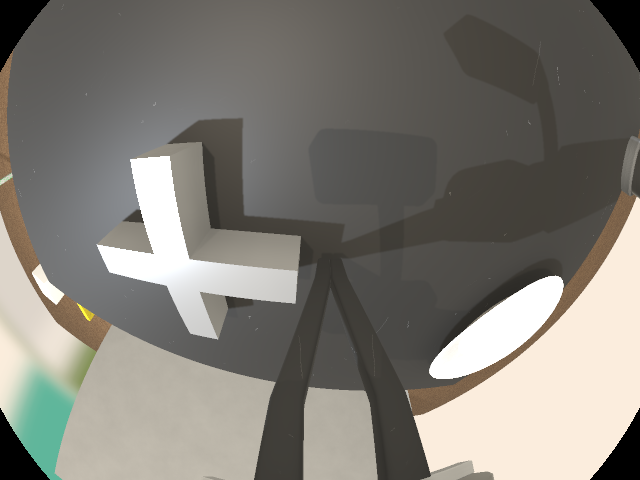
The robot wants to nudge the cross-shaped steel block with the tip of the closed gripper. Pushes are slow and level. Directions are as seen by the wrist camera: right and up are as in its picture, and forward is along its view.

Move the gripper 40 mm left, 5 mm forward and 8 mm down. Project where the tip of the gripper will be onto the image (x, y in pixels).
[267, 276]

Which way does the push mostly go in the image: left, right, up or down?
left

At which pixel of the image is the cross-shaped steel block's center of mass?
[187, 257]

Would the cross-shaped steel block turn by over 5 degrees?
Yes
